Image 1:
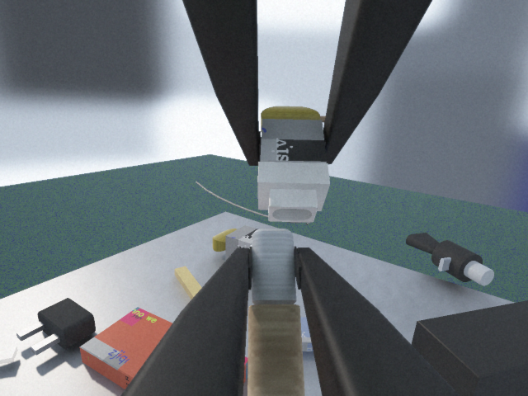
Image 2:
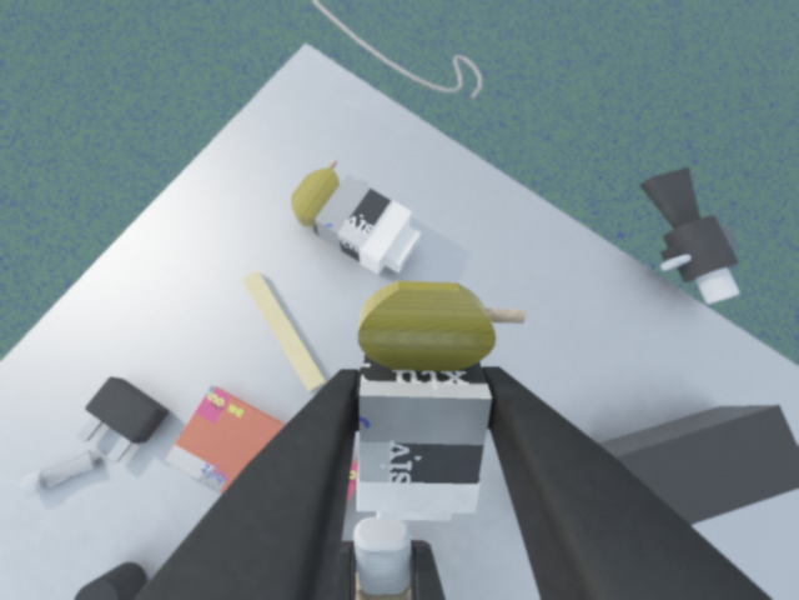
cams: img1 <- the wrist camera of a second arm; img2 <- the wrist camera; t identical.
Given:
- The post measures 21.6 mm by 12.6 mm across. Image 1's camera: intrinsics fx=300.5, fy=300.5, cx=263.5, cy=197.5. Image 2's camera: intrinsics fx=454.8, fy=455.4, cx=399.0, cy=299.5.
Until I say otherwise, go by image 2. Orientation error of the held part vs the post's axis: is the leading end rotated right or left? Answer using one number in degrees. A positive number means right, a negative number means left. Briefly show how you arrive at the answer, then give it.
Leading end at [413, 500]
50 mm back along its center line: [421, 389]
If it were straight, that would be at [416, 404]
The difference has a component of 5.6 px right
At about 3.17 px/mm, that's 5.6 / 3.17 = 1.8 mm
Its tail end leans asin(1.8 / 50) = 2° that way, so its leading end points left
So: -2

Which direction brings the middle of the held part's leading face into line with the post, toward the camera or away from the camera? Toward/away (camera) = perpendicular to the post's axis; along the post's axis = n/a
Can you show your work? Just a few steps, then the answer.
Image 2: leading end at [413, 500], post at [382, 530]
Image 1: leading end at [292, 214], post at [272, 231]
Let g be the gap along the axis, d the offset away from image 2's camera, and s the offset to the right in image 2
s ≈ 11.4 mm
In image 2 it looks 9.3 mm out along the axis: 0.5 g + 0.87 d - 0.05 s = 9.3
In image 1 it looks 8.9 mm out along the axis: 0.95 g - 0.32 d - 0.01 s = 8.9
Solving: g = 11.2 mm, d = 4.9 mm
So: Toward

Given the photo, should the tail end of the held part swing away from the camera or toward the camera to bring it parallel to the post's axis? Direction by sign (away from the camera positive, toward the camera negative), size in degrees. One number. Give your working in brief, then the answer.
Leading end at [413, 500]
50 mm back along its center line: [421, 389]
If it were straight, that would be at [416, 404]
The difference has a component of 16.2 px away from the camera
At about 2.32 px/mm, that's 16.2 / 2.32 = 7.0 mm
Its tail end leans asin(7.0 / 50) = 8° that way, so its leading end points toward the camera
So: -8

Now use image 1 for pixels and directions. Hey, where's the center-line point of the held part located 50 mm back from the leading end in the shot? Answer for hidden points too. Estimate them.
[290, 147]

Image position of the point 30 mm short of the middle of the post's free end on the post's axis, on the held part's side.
[271, 180]

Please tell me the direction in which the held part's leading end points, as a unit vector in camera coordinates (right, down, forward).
[-0.03, 0.84, -0.54]

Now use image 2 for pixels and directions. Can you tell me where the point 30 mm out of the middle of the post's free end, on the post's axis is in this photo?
[380, 480]

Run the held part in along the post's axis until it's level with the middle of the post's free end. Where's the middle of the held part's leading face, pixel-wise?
[412, 517]

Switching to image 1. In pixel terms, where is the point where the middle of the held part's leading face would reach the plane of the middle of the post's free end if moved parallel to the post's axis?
[293, 233]

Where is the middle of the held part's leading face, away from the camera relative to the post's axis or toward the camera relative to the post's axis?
Away

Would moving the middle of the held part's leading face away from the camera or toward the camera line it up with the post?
Toward
